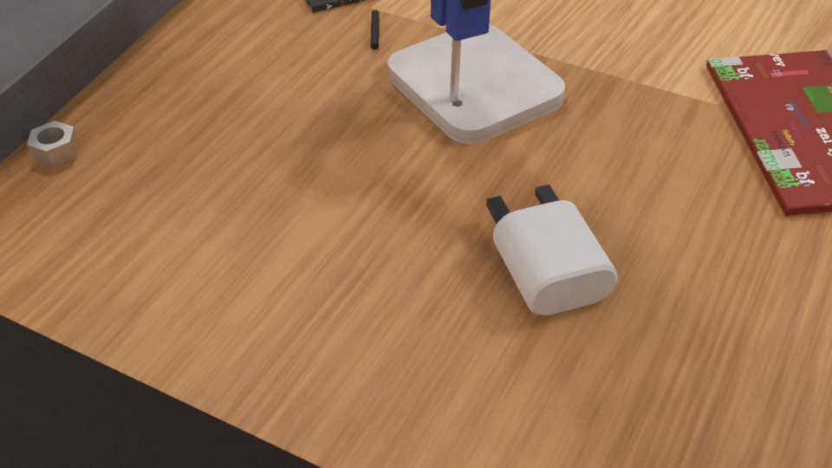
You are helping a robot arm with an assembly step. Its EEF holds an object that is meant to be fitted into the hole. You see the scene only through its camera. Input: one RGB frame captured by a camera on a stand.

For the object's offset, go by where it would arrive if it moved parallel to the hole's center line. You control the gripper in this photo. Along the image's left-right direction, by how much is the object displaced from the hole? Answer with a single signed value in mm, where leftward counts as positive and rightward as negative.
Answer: +1.6 mm

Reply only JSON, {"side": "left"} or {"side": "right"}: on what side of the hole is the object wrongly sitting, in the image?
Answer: {"side": "left"}

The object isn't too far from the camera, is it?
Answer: Yes, it is.

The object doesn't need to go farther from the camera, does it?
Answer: No, it doesn't.

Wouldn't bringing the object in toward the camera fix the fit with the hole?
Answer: Yes

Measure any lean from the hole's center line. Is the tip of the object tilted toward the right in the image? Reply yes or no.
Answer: no

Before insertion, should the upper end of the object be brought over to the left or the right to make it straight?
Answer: left

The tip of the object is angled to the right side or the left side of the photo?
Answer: It is angled to the left side.

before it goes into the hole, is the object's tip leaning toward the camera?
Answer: yes

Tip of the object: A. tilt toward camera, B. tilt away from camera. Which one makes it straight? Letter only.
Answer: B
